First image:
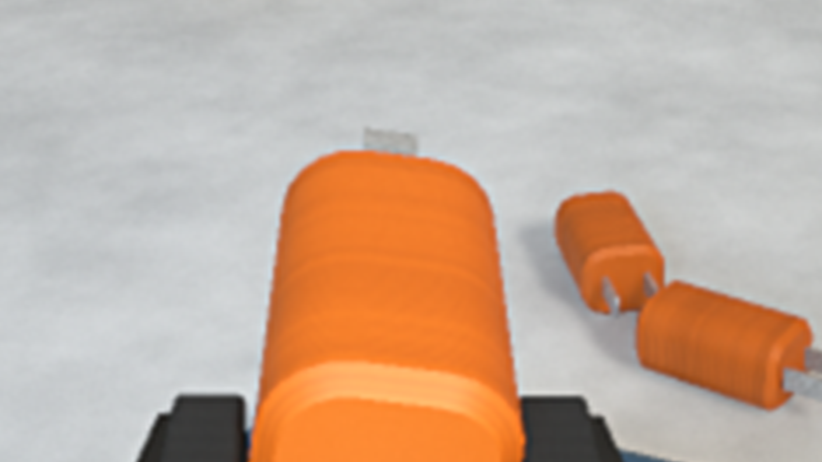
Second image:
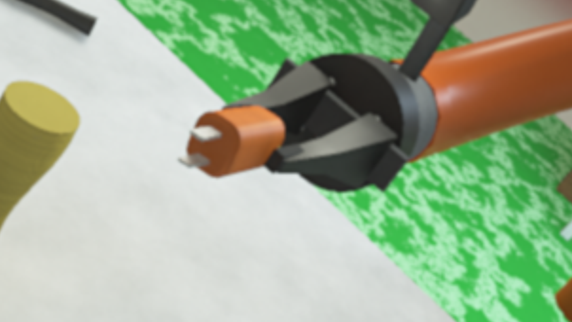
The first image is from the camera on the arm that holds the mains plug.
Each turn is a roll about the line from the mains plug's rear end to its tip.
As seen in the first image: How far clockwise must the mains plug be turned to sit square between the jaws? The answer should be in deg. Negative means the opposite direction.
-8
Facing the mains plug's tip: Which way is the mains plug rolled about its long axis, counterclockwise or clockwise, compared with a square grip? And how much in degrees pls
Counterclockwise, 8°
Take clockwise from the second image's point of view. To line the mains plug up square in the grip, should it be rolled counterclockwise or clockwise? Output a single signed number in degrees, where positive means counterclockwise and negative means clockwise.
-8
